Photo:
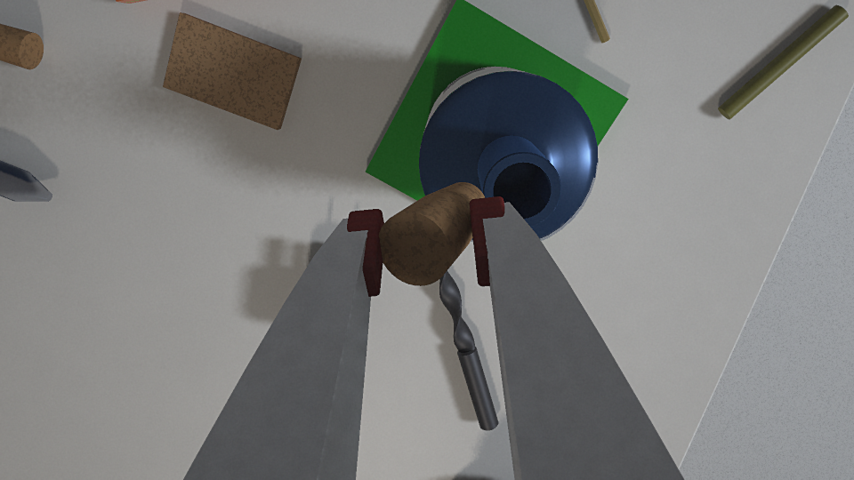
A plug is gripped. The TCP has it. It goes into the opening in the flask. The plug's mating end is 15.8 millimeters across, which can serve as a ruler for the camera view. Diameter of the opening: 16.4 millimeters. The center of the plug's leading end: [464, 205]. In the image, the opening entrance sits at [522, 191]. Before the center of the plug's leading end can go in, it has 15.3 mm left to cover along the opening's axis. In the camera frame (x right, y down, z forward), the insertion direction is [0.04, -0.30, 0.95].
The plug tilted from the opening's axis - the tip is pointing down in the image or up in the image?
up
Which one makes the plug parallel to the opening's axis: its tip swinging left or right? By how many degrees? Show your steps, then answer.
Tip at [464, 205]
30 mm back along its center line: [418, 244]
If it were straight, that would be at [467, 239]
The difference has a component of 48.7 px left
At about 4.68 px/mm, that's 48.7 / 4.68 = 10.4 mm
Its rear end leans asin(10.4 / 30) = 20° that way, so its tip points right
=> 20° left
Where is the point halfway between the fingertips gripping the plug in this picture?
[426, 216]
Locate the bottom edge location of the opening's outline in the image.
[520, 218]
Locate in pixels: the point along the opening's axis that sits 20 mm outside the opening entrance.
[531, 208]
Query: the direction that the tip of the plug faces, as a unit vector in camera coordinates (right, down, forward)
[0.38, -0.34, 0.86]
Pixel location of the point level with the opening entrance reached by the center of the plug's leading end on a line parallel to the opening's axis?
[462, 191]
